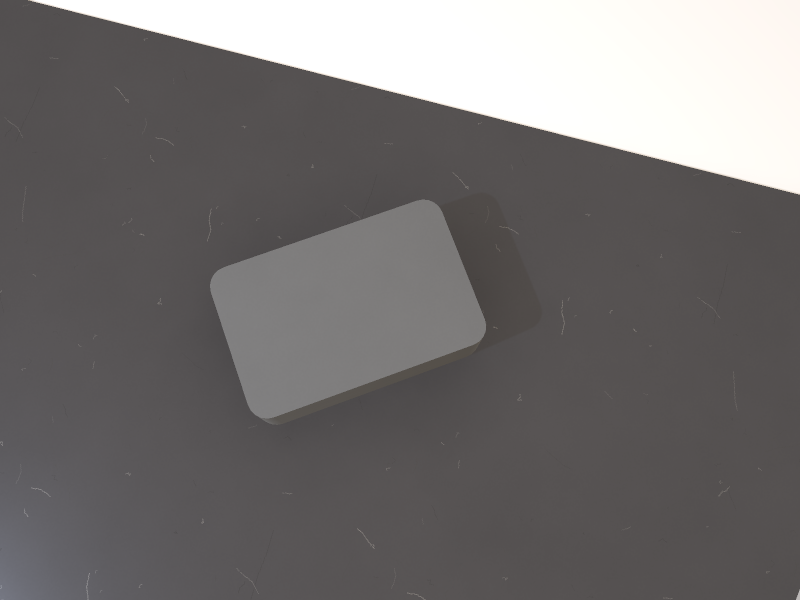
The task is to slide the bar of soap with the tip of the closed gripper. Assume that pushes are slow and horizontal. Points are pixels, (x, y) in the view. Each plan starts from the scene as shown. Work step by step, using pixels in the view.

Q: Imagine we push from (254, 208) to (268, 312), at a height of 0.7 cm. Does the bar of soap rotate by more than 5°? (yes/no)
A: Center of mass: (349, 313)
Looking along the push, its line passes 3.2 cm right of the center of mass.
Pushing on the right turns it counterclockwise.
Answer: yes

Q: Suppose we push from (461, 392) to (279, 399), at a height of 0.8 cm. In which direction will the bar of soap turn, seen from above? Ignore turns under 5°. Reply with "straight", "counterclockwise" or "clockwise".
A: Center of mass: (349, 313)
Looking along the push, its line passes 3.2 cm left of the center of mass.
Pushing on the left turns it clockwise.
Answer: clockwise
